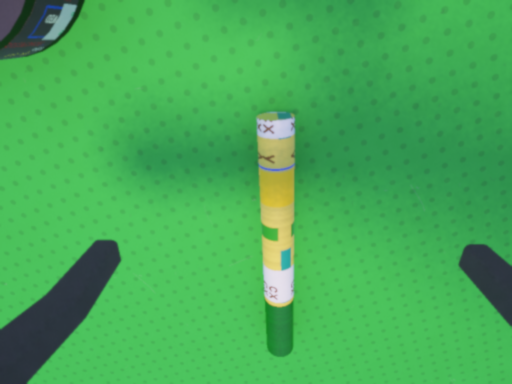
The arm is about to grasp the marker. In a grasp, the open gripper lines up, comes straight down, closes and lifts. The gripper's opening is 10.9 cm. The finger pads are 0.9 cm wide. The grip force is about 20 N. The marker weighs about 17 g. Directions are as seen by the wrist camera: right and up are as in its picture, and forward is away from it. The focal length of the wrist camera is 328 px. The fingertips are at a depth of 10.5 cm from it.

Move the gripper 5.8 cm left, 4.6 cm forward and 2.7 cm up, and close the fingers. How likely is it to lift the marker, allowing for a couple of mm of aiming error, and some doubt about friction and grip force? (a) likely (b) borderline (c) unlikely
c
